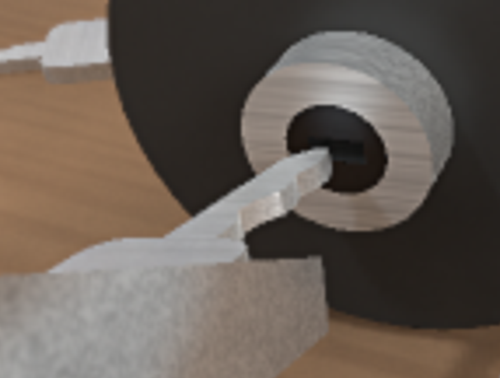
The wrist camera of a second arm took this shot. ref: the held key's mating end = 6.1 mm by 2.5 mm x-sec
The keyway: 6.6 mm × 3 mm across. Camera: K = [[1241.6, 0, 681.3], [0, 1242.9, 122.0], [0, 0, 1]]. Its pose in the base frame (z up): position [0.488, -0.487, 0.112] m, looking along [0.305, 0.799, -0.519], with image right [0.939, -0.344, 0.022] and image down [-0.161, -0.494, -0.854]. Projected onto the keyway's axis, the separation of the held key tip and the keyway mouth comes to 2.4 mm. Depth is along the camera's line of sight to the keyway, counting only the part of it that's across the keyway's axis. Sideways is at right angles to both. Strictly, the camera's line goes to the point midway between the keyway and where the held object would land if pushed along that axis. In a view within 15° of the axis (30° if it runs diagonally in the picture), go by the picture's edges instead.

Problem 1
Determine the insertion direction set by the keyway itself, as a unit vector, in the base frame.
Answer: [0.48, 0.88, 0.00]
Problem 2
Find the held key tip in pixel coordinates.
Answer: (323,159)
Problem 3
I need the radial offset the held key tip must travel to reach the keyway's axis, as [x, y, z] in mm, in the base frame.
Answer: [0.5, -0.3, -0.2]
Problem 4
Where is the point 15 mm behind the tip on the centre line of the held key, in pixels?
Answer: (244,213)
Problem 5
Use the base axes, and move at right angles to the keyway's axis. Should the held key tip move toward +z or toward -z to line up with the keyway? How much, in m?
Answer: 0.0002 m -z
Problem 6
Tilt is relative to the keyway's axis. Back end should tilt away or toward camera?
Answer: away
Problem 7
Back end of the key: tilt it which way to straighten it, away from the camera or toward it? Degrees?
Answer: Away from the camera, 3°
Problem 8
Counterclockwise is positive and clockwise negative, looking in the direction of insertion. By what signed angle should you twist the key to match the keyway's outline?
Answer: -11°
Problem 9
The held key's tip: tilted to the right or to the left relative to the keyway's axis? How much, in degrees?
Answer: 12 deg right
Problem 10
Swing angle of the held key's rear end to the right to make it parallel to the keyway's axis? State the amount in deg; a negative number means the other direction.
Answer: 12
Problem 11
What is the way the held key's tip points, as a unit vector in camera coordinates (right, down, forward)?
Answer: [0.28, -0.34, 0.90]
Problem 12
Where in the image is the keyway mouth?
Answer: (336,150)
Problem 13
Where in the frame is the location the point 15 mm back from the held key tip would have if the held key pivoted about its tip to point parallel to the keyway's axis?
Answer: (266,237)
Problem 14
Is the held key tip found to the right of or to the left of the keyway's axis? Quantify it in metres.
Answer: 0.0006 m left
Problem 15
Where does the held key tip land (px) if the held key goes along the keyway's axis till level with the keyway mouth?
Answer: (331,148)
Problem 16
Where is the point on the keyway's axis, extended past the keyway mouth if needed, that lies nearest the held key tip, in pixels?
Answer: (328,161)
